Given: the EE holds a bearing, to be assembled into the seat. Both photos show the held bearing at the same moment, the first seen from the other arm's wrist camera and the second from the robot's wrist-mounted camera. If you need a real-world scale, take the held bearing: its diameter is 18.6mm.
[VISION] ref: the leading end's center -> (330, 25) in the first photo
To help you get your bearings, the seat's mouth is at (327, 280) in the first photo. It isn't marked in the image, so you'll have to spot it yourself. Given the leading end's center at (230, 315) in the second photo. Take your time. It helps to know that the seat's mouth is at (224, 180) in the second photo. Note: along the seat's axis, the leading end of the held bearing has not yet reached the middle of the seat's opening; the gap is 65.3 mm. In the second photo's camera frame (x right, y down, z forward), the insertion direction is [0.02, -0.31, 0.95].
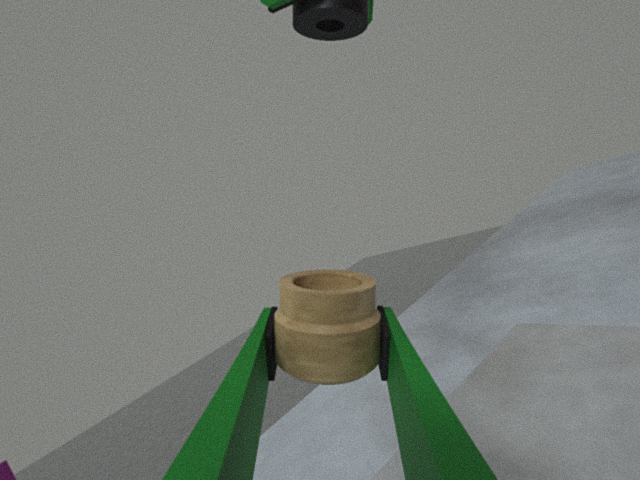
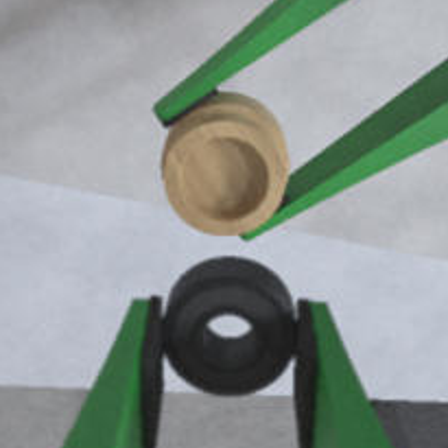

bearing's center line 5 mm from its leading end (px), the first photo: (330, 4)
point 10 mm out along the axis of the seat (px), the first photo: (327, 245)
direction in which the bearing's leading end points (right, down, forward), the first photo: [-0.01, 0.99, 0.13]
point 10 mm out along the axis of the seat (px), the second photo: (223, 195)
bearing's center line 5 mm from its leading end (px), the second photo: (229, 332)
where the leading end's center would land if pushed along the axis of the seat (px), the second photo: (232, 172)
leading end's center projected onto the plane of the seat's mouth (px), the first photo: (329, 282)
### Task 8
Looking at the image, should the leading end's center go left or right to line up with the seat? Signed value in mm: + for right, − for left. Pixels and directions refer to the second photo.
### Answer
-1.6
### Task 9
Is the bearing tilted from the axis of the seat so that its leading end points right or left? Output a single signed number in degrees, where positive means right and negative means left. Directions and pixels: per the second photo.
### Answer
1
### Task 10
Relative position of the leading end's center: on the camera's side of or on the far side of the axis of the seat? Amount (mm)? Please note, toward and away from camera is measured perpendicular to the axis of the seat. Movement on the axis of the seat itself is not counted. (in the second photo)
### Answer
camera's side, 1.8 mm
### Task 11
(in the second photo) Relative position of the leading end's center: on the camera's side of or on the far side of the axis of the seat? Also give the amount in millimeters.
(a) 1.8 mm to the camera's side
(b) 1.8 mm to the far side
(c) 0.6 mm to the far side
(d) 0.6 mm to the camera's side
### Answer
a
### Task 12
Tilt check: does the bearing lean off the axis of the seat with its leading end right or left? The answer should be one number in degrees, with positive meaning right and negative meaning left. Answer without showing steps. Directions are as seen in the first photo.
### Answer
-1
